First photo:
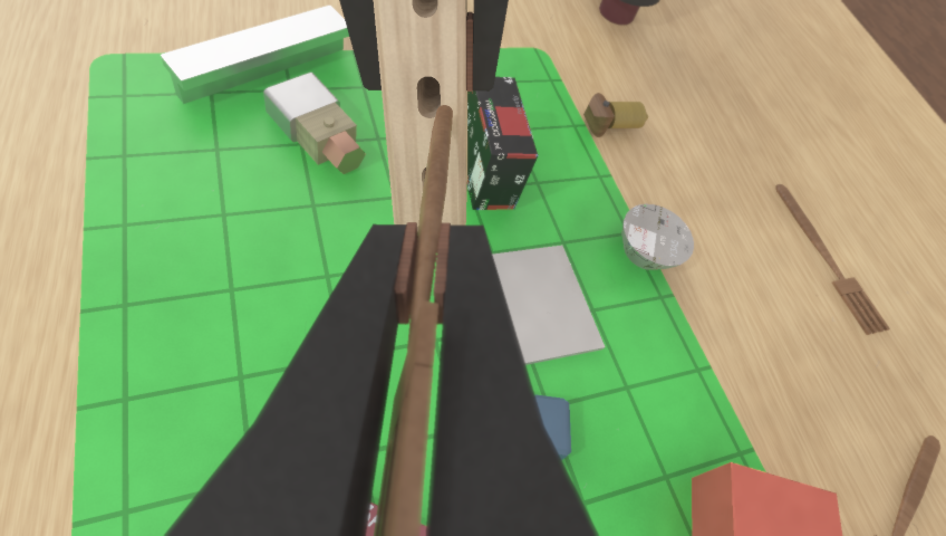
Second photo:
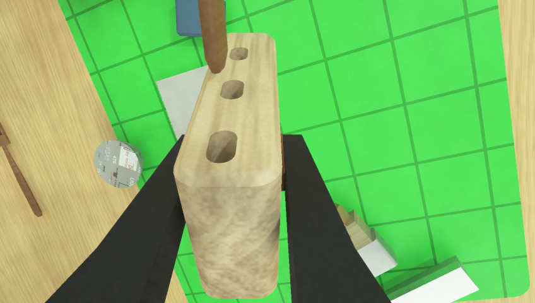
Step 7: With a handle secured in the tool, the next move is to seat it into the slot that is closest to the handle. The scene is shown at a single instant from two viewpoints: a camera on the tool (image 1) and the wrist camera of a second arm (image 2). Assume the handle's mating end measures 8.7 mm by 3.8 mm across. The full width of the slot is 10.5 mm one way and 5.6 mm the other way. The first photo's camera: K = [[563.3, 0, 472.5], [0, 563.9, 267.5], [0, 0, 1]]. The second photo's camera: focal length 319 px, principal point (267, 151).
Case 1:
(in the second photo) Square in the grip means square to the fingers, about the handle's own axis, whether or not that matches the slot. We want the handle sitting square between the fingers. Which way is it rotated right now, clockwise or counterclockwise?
Right now it's rotated clockwise, by 15°.
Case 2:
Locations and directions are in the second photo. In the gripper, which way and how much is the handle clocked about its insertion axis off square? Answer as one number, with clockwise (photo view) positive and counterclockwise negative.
15°
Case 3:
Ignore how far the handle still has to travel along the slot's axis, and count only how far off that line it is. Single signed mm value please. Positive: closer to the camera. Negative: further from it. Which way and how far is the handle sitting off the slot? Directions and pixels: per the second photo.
-3.4
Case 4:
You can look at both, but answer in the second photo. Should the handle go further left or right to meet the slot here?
right
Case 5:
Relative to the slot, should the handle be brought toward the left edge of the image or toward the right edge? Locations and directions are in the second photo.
It should be brought toward the right edge.
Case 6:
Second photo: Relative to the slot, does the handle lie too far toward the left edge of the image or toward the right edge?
It lies too far toward the left edge.
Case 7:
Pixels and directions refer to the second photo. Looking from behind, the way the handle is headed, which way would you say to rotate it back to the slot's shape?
Counterclockwise.
